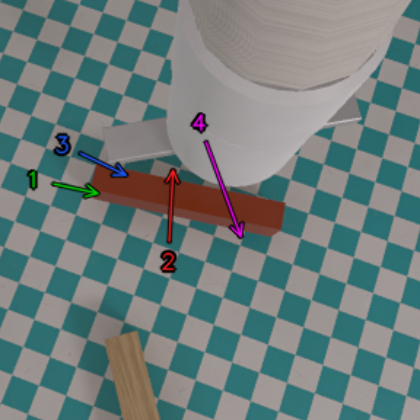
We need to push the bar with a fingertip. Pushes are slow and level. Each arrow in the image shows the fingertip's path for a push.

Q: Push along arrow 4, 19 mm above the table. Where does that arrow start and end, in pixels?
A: From [205, 141] to [240, 236]

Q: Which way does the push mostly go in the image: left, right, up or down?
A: down

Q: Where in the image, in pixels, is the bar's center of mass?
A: [185, 200]

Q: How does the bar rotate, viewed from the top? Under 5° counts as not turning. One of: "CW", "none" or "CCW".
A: CW
